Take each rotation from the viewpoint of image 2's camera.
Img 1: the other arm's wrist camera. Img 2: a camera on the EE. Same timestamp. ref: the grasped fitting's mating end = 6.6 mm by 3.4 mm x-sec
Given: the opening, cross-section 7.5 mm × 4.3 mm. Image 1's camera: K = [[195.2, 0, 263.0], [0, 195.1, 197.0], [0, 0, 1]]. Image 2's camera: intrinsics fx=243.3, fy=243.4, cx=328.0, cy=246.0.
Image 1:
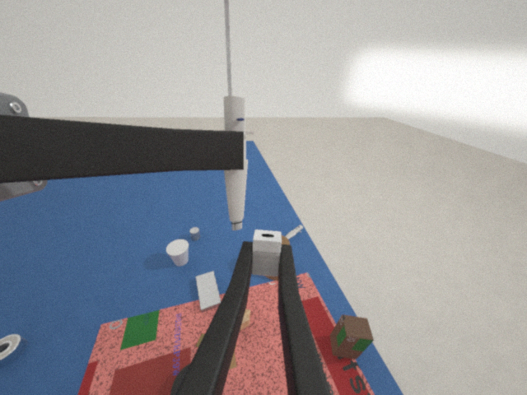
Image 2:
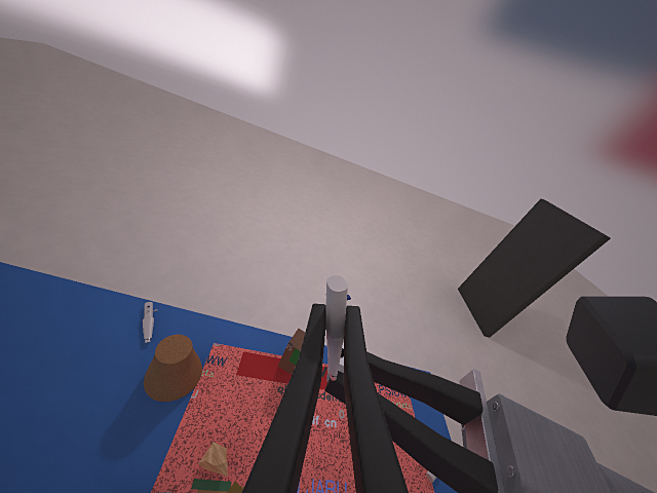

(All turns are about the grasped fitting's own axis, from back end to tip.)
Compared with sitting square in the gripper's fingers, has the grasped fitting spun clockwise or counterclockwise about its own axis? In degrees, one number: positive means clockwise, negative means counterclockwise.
-24
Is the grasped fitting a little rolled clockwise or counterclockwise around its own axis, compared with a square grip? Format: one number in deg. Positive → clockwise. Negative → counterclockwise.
-24
